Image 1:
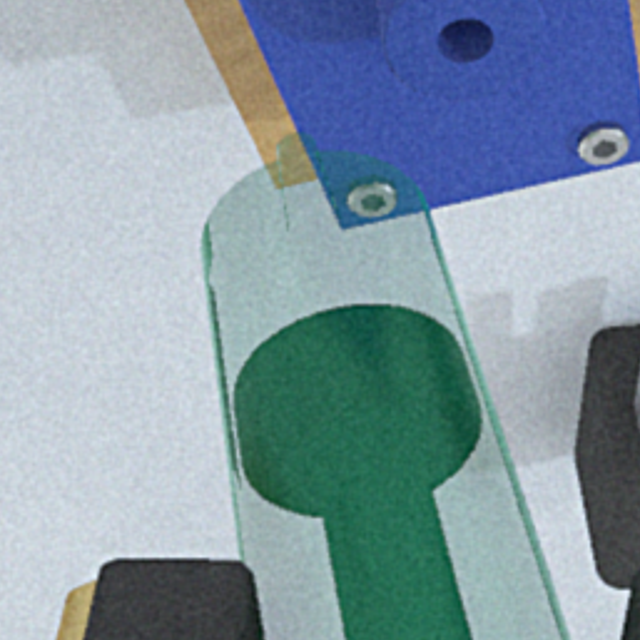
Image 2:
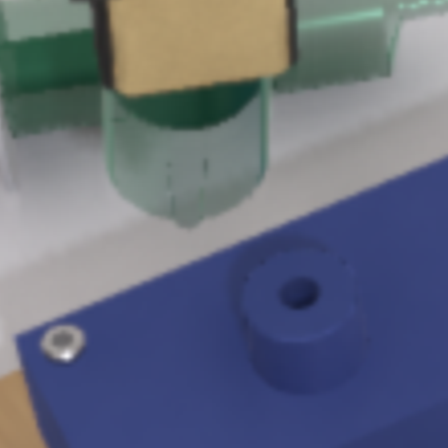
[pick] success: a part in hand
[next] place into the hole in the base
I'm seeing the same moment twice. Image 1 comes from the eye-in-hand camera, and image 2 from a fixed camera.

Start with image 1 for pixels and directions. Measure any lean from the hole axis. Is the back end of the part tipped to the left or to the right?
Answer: right
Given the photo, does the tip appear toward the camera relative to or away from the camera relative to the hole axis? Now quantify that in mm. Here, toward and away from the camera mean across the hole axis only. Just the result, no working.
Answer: away, 11.7 mm
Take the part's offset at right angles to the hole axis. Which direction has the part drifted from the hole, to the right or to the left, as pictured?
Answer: It has drifted to the left.
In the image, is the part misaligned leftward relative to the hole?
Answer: Yes
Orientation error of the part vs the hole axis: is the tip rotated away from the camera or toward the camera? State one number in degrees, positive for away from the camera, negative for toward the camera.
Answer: 6
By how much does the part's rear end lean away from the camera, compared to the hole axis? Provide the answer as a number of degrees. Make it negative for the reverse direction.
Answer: -6
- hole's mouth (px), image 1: (465, 41)
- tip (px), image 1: (296, 147)
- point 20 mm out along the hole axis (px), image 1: (490, 191)
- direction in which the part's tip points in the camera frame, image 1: [-0.23, -0.67, 0.71]
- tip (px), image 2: (187, 216)
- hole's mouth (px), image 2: (299, 293)
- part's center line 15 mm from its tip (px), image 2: (186, 152)
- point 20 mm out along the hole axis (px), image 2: (282, 195)
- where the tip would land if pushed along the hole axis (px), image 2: (187, 218)
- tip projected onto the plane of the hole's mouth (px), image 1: (296, 145)
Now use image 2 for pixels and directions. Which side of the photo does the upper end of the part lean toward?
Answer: The right.
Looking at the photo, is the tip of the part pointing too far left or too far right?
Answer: It's pointing too far left.
